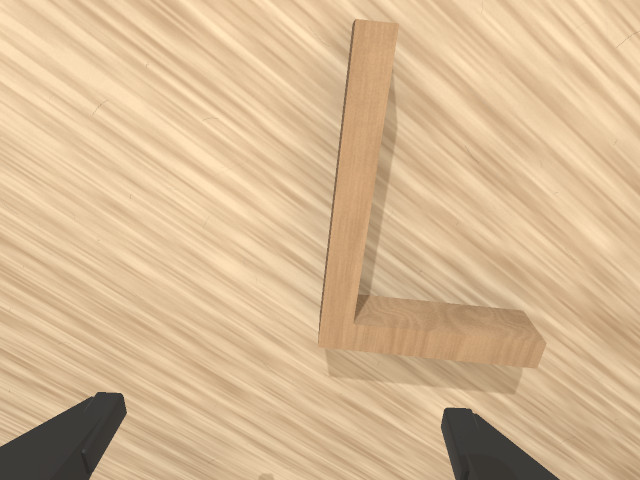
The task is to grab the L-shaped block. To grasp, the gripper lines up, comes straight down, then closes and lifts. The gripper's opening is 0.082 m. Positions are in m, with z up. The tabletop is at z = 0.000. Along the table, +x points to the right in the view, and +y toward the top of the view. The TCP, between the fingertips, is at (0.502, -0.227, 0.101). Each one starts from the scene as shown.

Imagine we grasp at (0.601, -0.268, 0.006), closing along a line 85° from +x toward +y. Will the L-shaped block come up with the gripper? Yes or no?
Yes

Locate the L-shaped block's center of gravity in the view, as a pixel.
(388, 255)

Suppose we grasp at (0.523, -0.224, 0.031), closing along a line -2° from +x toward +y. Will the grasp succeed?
No.

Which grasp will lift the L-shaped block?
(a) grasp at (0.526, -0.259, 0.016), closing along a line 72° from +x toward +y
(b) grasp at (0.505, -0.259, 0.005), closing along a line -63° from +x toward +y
(a)
